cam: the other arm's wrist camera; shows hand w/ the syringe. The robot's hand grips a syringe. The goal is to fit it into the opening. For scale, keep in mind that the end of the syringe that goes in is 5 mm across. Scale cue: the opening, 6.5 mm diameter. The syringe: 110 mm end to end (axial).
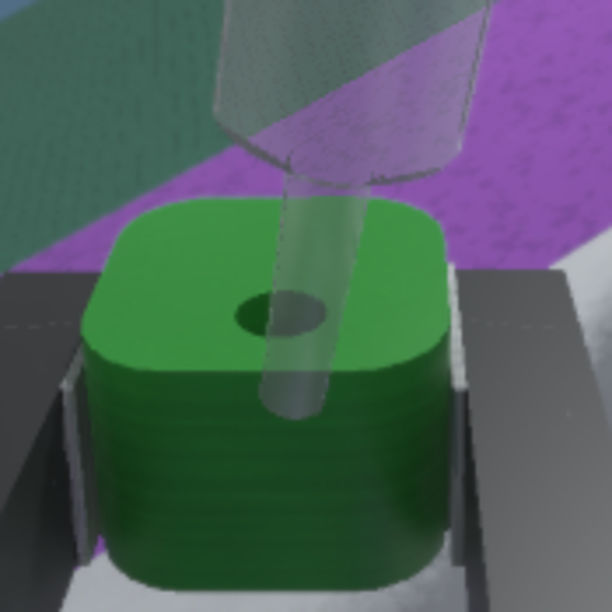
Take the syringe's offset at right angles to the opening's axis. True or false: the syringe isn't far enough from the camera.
True
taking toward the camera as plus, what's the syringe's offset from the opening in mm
+11.2 mm
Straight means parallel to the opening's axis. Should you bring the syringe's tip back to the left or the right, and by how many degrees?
The right, 9°
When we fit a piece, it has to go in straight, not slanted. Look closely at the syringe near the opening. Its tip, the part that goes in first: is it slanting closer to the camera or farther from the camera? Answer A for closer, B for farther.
B
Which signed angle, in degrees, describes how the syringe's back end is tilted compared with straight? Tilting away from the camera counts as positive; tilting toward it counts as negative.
-7°
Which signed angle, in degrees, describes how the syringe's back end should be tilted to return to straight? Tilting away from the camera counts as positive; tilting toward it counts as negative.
+7°
